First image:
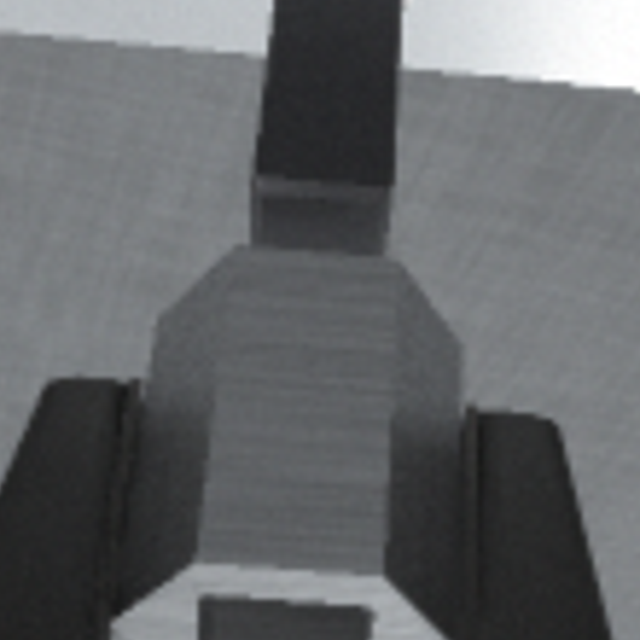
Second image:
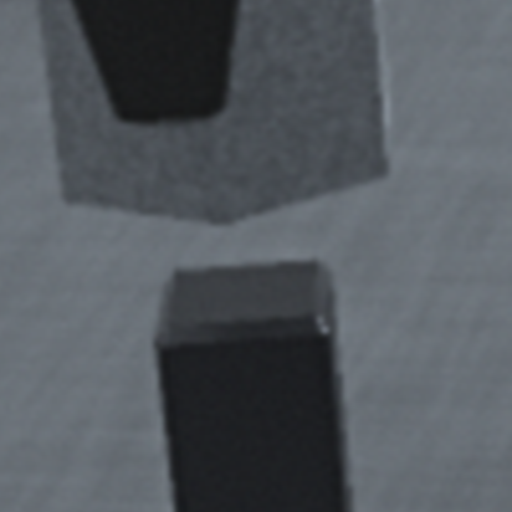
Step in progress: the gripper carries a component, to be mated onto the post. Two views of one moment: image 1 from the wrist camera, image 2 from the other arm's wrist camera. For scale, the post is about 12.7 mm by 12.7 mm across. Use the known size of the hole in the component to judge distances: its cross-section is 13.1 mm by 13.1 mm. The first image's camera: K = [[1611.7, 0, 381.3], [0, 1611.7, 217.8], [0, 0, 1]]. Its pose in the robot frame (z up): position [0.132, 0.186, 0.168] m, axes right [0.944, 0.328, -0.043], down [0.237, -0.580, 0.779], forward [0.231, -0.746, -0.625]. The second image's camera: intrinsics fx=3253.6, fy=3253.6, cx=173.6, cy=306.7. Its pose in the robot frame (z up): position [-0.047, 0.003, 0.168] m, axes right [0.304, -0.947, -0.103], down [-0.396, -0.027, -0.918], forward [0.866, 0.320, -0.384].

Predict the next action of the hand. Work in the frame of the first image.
It's lined up and straight, so guide it straight on.
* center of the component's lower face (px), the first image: [310, 329]
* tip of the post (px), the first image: [318, 235]
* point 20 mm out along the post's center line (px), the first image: [302, 424]
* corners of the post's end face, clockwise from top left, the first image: [260, 193], [382, 203], [372, 275], [258, 265]
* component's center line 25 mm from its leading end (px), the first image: [287, 595]
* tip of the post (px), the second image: [243, 292]
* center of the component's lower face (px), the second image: [229, 159]
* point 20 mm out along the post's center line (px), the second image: [216, 32]
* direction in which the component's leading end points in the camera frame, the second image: [0.10, 0.92, 0.38]
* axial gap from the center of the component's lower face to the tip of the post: 10 mm
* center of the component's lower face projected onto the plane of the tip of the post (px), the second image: [243, 292]
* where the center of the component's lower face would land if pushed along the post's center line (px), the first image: [318, 235]
